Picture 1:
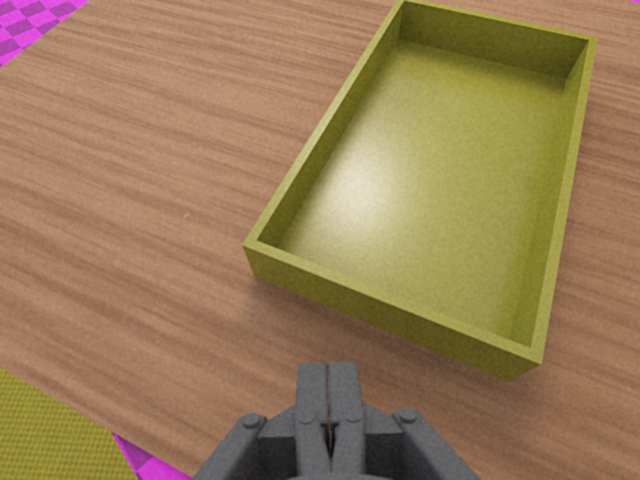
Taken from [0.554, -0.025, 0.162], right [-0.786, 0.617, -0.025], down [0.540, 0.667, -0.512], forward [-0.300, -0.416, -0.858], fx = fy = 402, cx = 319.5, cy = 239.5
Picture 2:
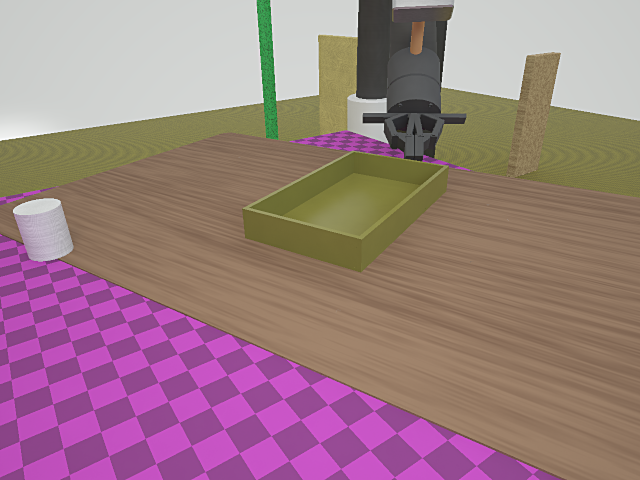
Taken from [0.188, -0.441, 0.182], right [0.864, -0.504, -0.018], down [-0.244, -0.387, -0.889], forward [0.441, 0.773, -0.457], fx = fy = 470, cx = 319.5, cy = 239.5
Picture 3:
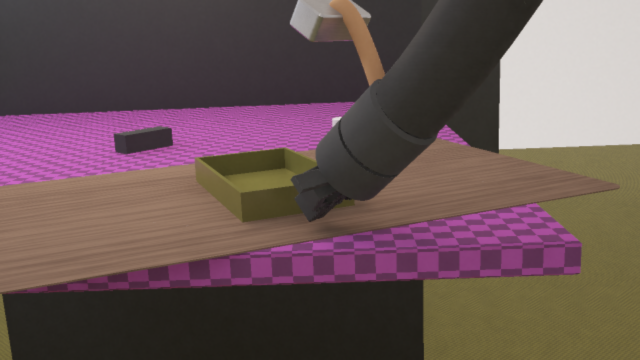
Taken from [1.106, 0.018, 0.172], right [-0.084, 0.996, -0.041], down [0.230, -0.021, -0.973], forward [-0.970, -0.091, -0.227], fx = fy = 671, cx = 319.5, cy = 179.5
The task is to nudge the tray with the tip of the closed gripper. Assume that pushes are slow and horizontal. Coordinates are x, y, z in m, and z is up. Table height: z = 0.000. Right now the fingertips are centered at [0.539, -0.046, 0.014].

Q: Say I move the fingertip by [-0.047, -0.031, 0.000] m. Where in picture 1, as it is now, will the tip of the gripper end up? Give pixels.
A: [370, 257]

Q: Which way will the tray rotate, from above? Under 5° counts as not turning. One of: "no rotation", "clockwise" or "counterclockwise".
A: no rotation
